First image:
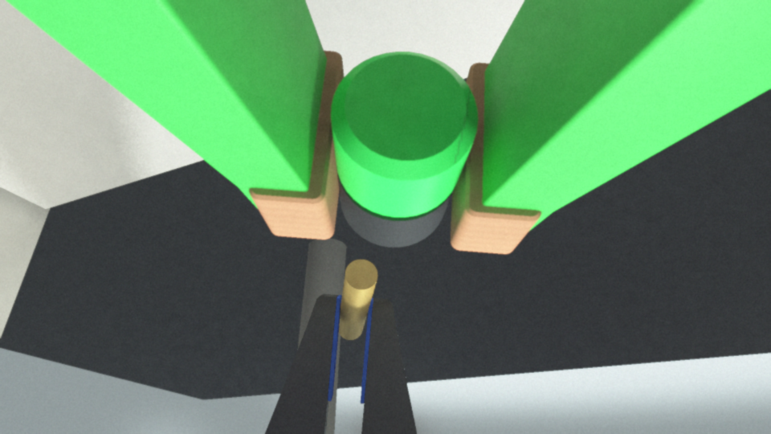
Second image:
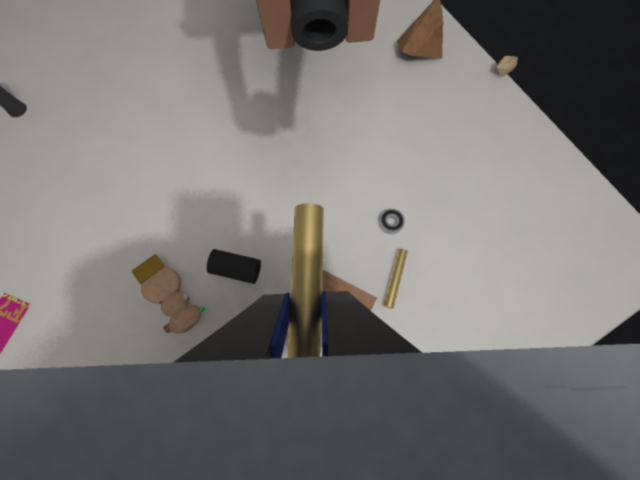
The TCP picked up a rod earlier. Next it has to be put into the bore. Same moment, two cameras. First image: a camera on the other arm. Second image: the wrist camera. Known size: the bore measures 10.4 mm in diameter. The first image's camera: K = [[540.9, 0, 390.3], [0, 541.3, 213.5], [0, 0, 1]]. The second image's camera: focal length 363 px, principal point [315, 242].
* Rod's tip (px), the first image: [361, 274]
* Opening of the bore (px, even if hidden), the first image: [393, 196]
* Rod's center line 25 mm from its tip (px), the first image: [355, 303]
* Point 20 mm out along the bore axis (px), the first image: [388, 231]
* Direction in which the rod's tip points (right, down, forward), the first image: [0.13, -0.47, -0.87]
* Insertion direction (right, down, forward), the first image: [0.05, -0.34, -0.94]
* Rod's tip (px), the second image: [309, 208]
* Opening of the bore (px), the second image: [319, 32]
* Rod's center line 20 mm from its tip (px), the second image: [307, 272]
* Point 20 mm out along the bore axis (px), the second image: [322, 88]
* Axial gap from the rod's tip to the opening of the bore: 59.7 mm
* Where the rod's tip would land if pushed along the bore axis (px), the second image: [301, 33]
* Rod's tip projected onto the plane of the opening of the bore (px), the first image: [359, 193]
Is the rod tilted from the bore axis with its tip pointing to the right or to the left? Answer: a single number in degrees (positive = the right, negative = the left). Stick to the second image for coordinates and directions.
4
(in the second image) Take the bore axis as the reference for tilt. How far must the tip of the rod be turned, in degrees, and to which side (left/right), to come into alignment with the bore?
4 degrees, left
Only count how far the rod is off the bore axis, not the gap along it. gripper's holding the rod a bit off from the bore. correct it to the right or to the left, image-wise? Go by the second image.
to the right
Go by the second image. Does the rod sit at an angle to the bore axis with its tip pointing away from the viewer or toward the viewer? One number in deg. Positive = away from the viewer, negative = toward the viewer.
8
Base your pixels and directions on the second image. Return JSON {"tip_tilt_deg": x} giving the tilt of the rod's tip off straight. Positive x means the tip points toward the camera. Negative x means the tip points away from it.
{"tip_tilt_deg": -8}
